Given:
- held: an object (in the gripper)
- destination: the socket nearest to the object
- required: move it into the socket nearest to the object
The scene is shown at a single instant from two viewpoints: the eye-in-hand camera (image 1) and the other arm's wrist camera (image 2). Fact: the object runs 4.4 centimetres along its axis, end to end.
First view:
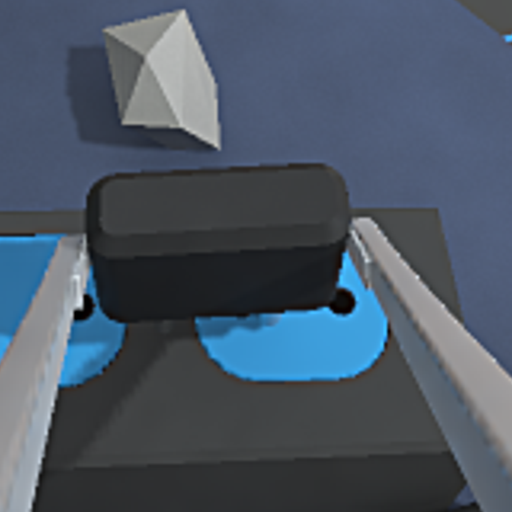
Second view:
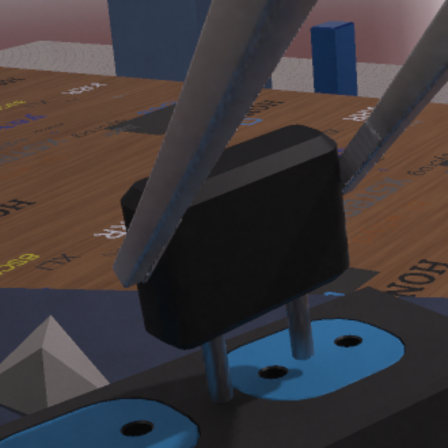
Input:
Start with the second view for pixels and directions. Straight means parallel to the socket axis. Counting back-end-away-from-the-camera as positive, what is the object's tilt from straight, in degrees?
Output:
-5 degrees
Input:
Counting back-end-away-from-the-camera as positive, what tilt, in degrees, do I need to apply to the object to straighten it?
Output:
5 degrees
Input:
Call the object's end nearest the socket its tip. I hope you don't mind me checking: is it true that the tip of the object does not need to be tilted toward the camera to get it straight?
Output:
No
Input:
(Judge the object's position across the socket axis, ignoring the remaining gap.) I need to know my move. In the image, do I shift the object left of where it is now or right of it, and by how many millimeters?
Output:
Right of it, 9.4 mm
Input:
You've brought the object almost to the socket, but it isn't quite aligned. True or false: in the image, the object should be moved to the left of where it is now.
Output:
False
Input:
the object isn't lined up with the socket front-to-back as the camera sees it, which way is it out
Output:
forward, toward the camera
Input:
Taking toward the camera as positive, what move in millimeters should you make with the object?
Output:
-11.8 mm
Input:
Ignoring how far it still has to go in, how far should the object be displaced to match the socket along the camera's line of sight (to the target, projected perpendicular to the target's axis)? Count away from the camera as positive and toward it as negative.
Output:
+11.8 mm
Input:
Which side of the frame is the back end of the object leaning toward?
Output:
Left
